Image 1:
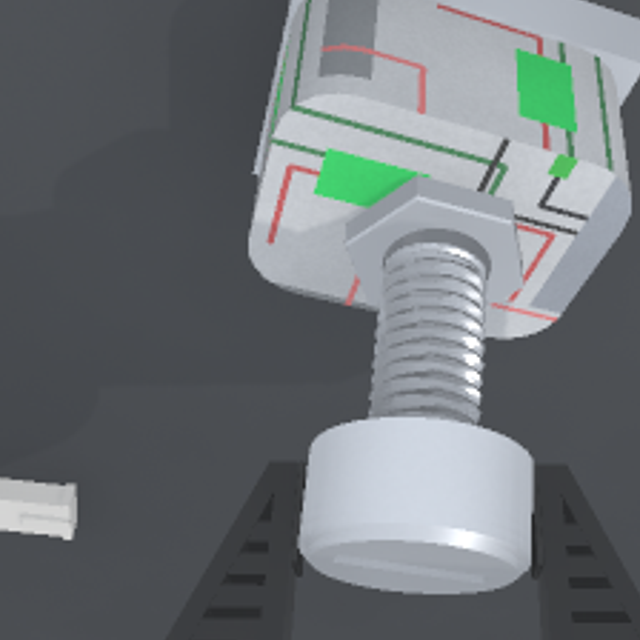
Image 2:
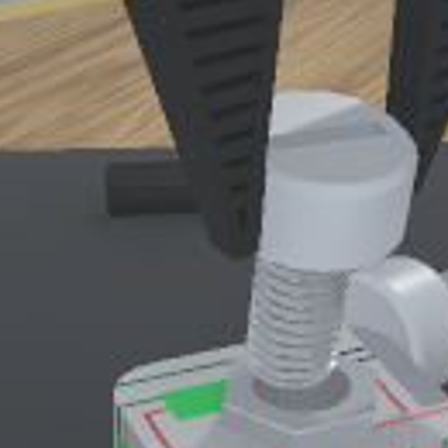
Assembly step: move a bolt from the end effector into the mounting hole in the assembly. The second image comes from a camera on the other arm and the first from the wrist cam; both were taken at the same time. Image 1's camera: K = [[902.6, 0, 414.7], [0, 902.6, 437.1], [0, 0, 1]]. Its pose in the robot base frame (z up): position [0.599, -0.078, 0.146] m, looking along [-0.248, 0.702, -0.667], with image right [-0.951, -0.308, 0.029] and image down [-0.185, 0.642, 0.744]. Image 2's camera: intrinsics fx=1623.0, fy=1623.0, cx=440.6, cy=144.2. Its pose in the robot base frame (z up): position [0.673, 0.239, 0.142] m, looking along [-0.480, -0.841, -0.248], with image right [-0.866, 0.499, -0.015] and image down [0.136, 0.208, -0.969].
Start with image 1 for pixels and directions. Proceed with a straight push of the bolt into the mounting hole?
Not yet. Tilt the bolt's rear end 2° right and 9° toward the camera, pivoting on its tip. Shift the bolt 3.1 mm away from the camera. Then guide it straight in.
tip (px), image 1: (435, 270)
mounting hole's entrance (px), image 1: (436, 267)
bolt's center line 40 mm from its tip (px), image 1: (416, 527)
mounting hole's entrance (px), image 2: (301, 384)
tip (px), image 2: (289, 360)
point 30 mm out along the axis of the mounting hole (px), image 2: (310, 228)
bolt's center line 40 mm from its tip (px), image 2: (319, 166)
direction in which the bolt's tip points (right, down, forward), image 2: [-0.17, 0.84, 0.52]
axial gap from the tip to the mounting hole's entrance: 3.4 mm
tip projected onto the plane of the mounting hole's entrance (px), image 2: (288, 377)
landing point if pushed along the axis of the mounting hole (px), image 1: (435, 253)
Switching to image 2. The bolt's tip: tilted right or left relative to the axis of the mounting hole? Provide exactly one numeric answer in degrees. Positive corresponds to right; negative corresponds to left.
-5
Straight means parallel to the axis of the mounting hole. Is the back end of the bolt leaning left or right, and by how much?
Right, 5°
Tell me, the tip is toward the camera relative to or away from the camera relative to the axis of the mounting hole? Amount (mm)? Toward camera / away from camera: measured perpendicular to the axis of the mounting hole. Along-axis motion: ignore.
away, 2.1 mm
